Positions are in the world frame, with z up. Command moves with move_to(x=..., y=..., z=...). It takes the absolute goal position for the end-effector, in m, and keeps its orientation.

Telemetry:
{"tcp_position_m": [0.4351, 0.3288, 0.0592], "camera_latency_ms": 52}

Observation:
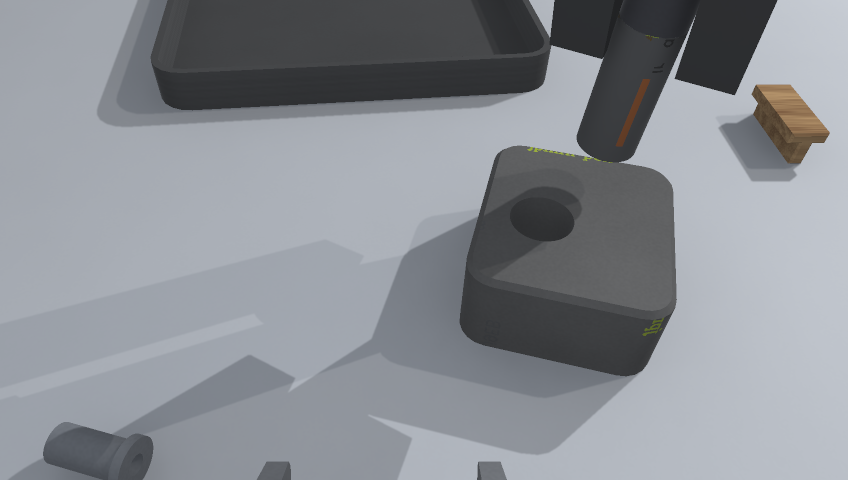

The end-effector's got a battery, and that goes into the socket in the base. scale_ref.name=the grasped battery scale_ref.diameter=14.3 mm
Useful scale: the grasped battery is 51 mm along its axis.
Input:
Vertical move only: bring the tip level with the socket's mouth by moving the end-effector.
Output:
move_to(x=0.4351, y=0.3288, z=0.0479)

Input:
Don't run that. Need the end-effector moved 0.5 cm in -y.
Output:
move_to(x=0.4351, y=0.3238, z=0.0592)

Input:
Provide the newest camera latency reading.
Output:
52 ms
